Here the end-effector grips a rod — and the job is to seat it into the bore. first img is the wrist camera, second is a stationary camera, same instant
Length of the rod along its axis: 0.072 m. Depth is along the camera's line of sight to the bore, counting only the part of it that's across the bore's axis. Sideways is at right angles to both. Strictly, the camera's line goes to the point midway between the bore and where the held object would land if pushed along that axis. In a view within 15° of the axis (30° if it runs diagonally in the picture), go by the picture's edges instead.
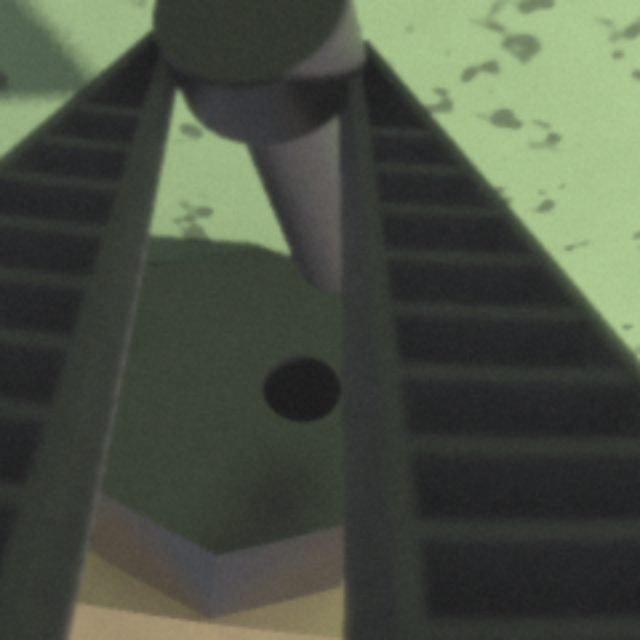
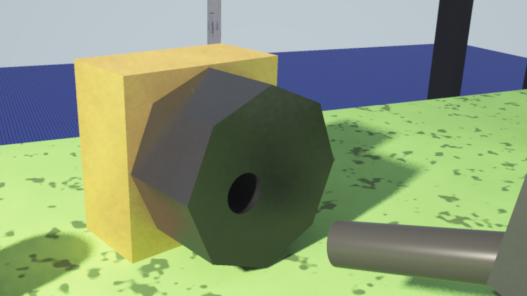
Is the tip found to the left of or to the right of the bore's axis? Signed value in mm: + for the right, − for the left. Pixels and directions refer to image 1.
+1.7
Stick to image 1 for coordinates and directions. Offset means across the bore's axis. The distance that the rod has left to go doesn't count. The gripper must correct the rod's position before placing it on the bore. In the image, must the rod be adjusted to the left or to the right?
To the left
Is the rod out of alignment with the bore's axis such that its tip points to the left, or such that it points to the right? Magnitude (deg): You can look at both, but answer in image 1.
Right, 12°
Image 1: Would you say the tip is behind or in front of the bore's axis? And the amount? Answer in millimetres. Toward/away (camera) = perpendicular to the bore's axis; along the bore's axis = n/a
Behind, 0.5 mm
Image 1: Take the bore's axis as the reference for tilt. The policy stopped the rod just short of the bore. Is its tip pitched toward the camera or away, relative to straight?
Its tip is pitched away from the camera.
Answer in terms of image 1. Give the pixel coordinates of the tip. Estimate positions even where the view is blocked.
(336, 253)
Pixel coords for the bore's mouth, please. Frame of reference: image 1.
(301, 388)
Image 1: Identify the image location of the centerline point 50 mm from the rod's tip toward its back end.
(282, 97)
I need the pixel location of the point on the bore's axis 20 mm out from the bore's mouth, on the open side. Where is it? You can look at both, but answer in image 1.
(311, 333)
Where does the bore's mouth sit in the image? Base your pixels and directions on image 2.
(244, 193)
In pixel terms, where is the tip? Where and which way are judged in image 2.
(338, 243)
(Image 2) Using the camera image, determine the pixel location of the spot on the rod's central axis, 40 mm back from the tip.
(477, 256)
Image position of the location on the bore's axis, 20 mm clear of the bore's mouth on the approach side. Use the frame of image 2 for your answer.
(284, 212)
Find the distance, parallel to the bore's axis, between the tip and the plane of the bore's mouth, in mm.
44.7 mm
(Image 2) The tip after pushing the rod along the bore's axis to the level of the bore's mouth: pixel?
(240, 195)
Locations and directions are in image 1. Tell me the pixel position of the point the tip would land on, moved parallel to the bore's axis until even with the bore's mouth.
(310, 387)
